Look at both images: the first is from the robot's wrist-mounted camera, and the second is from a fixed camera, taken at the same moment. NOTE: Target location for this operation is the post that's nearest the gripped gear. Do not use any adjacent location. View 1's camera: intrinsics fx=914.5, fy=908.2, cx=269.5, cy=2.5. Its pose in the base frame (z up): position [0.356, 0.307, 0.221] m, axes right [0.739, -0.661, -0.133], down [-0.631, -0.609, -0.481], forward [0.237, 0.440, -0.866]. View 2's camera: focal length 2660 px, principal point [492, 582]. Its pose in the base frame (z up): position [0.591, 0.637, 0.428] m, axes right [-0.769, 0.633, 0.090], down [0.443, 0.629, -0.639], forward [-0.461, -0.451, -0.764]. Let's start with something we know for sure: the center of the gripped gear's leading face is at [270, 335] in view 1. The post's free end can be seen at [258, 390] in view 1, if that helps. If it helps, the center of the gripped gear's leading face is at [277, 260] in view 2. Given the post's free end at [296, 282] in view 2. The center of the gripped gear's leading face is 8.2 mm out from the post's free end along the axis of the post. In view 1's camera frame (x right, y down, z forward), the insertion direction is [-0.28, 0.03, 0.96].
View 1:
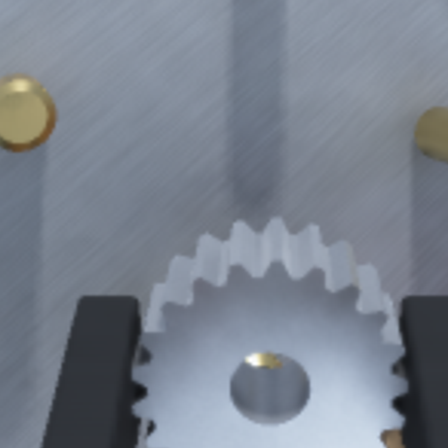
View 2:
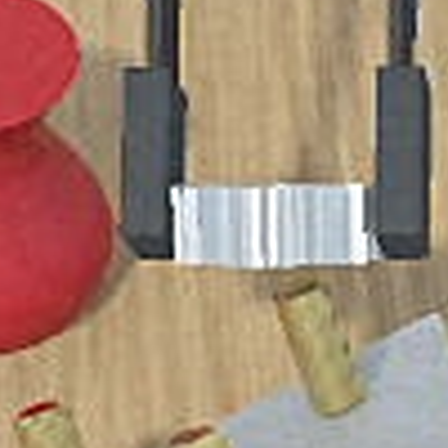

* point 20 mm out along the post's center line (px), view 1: [295, 442]
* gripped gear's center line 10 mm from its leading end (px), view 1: [270, 371]
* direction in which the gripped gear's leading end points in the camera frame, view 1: [0.00, -0.19, 0.98]
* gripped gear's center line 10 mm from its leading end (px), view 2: [276, 208]
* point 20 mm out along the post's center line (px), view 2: [263, 188]
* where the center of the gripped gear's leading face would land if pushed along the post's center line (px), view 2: [291, 299]
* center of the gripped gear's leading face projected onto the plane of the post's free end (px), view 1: [256, 319]
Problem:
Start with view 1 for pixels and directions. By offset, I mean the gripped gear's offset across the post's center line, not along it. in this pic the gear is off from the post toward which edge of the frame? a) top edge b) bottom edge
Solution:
a
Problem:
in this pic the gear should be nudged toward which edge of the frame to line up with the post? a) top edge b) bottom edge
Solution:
b
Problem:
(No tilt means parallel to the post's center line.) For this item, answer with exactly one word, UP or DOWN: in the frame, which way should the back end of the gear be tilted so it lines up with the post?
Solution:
UP
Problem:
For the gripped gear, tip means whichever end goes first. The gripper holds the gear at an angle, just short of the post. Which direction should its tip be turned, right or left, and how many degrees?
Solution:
Left, 16.0 degrees
